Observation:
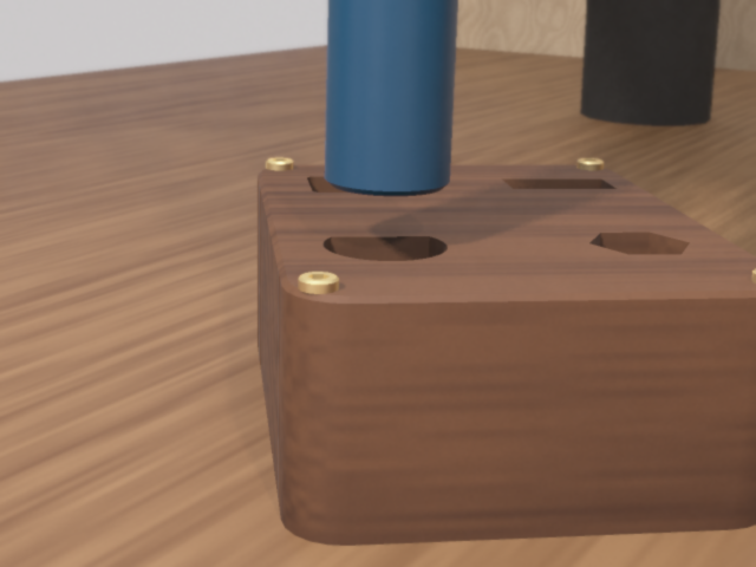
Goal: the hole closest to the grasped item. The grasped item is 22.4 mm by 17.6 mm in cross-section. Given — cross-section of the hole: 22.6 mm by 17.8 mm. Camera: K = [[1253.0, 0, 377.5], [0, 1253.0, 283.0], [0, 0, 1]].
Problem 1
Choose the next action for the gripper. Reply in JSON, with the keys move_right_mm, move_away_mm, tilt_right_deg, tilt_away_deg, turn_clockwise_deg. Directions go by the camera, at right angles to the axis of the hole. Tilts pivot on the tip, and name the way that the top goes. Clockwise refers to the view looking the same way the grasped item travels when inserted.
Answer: {"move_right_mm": 0.0, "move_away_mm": 0.0, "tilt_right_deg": 0, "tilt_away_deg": 0, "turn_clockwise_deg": 0}
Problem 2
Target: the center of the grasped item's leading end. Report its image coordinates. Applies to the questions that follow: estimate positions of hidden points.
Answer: [386, 185]
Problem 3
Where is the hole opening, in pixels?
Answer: [385, 245]
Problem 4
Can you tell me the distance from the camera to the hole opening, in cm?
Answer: 22.7 cm
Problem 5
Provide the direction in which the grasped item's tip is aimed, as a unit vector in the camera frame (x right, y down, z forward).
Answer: [-0.03, 0.96, 0.27]
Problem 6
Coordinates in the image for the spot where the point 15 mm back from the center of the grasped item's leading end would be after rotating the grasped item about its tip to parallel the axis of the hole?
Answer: [389, 100]
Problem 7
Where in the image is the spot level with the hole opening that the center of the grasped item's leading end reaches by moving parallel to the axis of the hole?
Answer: [385, 245]
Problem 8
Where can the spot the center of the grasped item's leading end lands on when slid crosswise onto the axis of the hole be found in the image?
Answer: [386, 185]
